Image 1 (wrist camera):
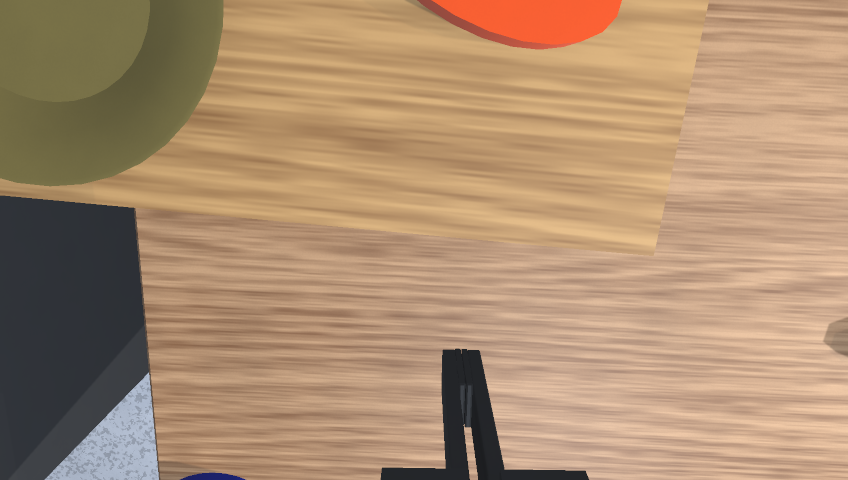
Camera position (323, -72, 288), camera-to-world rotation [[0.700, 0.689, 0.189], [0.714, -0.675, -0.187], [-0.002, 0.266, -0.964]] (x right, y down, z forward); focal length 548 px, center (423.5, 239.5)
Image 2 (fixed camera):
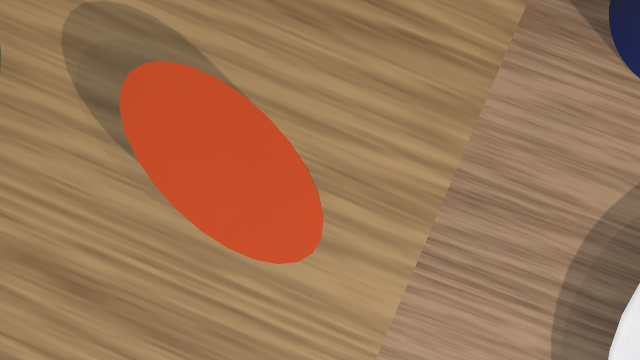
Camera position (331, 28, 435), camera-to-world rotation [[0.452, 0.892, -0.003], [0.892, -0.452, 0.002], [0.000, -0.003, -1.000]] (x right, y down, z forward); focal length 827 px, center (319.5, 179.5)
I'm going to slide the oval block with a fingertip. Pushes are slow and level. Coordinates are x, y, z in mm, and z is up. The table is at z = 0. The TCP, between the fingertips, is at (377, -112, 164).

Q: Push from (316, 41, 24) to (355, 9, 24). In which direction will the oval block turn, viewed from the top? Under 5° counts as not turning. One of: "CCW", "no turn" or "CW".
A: CW
